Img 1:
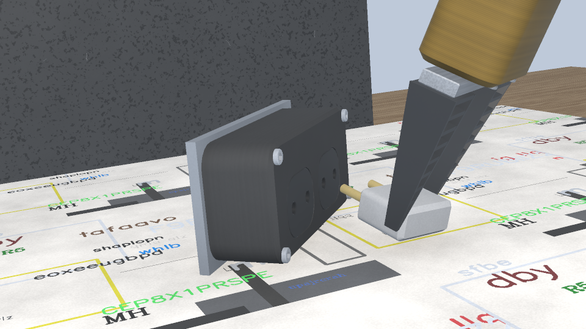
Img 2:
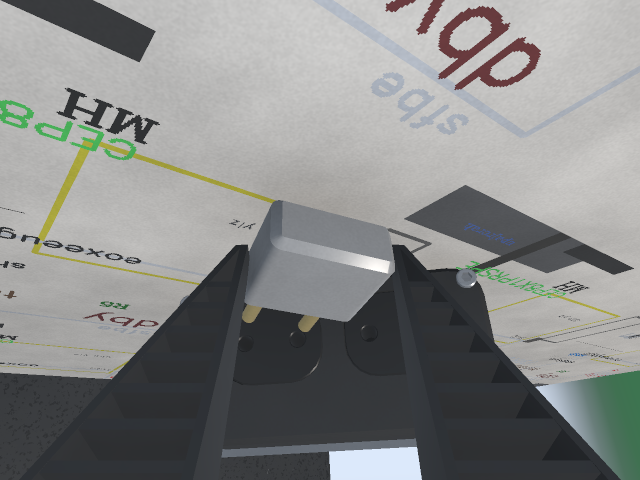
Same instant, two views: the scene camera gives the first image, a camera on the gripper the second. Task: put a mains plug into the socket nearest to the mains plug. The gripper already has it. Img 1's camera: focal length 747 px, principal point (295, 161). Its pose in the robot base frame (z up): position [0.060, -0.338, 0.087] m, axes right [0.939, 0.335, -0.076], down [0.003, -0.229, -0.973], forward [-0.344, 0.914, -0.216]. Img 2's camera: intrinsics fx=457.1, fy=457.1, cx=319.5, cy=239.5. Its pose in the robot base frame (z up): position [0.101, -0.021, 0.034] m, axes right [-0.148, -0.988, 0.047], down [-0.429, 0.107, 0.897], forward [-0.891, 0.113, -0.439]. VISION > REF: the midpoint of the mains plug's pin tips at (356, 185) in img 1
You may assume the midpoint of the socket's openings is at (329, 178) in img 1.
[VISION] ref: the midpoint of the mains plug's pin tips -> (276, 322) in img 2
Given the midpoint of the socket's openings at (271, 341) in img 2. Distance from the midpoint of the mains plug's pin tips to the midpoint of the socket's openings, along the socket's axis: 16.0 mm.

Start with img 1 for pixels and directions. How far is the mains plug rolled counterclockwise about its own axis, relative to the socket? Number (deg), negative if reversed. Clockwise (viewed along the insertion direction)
-2
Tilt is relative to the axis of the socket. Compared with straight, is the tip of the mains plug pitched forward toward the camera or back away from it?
The tip is pitched back away from the camera.
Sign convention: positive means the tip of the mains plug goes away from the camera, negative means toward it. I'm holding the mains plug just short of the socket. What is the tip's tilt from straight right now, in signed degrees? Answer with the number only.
29
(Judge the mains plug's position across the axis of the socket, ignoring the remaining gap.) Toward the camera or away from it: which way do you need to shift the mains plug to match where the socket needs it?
Away
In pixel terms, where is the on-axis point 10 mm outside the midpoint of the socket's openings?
(347, 178)
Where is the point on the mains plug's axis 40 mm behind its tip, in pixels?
(414, 215)
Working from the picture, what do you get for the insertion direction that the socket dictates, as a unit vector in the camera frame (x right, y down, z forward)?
[-0.94, 0.00, 0.34]
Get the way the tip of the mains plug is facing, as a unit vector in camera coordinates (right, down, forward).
[-0.62, -0.32, 0.72]
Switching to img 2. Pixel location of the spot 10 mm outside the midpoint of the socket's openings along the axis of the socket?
(264, 334)
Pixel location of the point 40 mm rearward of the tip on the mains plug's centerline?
(325, 250)
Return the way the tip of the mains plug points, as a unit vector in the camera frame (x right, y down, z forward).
[-0.39, 0.60, 0.70]
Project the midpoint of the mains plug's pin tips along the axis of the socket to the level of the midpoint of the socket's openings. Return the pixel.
(286, 334)
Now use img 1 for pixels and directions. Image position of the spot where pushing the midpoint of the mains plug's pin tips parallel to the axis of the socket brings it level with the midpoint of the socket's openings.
(326, 185)
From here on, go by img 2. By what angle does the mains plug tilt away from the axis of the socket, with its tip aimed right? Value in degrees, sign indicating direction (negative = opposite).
-31
